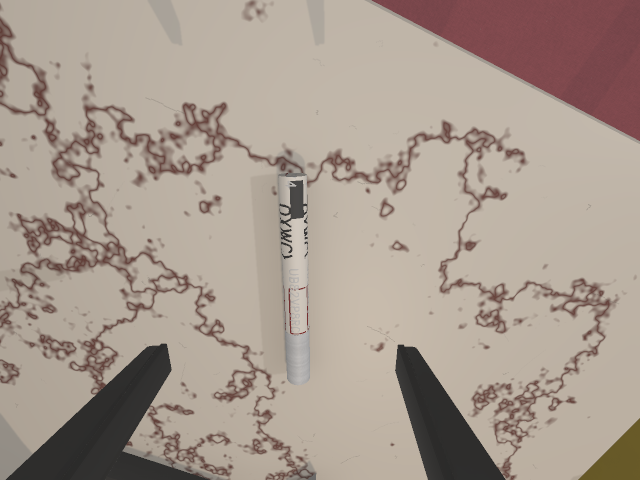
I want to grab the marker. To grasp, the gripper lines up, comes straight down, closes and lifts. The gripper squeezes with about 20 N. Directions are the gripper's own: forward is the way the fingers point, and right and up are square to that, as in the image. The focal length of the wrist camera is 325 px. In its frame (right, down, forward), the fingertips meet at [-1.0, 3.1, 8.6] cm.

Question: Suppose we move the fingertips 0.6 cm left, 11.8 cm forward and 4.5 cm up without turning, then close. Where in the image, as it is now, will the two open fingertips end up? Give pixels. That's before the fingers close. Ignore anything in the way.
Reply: [239, 149] and [346, 150]

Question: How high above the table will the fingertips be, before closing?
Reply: 0.2 cm

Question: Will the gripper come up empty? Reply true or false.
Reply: true

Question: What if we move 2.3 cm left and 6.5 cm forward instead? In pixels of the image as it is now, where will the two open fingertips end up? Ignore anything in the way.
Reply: [182, 260] and [314, 260]

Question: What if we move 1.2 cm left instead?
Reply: [123, 356] and [349, 357]
